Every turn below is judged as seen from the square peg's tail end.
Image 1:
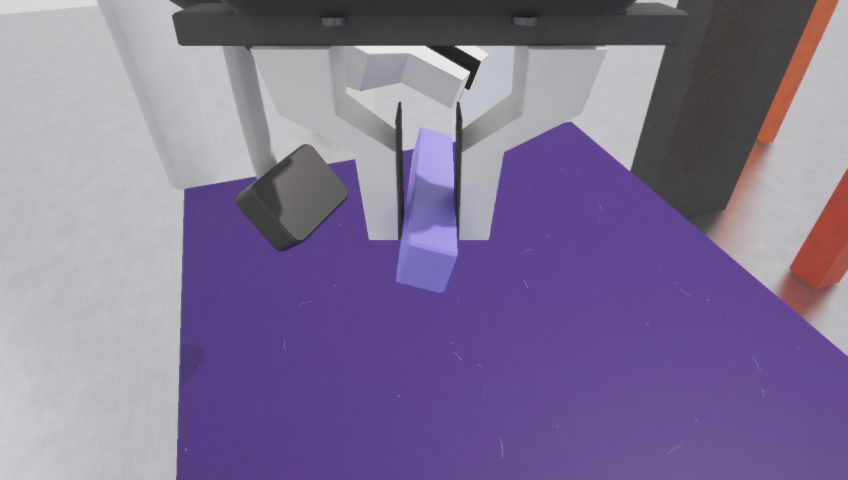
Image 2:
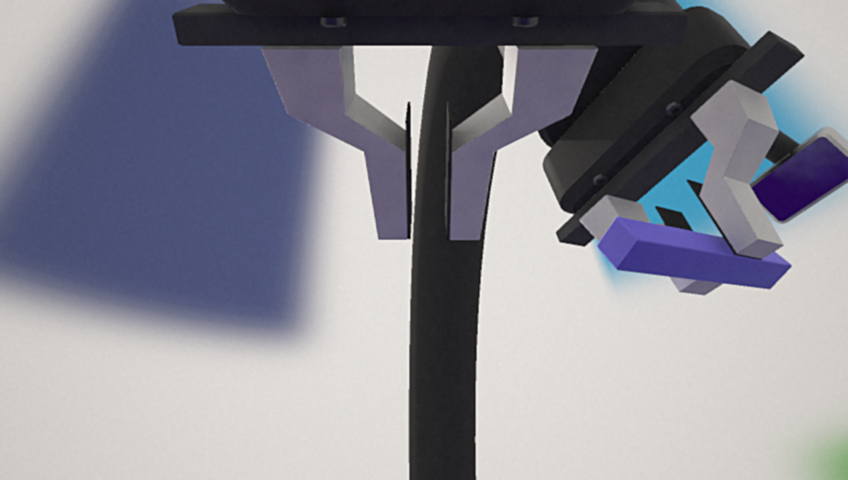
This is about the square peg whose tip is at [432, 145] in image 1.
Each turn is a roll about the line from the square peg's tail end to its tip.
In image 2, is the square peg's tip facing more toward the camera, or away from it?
Toward

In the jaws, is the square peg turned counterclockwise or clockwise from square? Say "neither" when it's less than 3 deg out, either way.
Clockwise

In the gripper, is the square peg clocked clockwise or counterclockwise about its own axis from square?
Clockwise
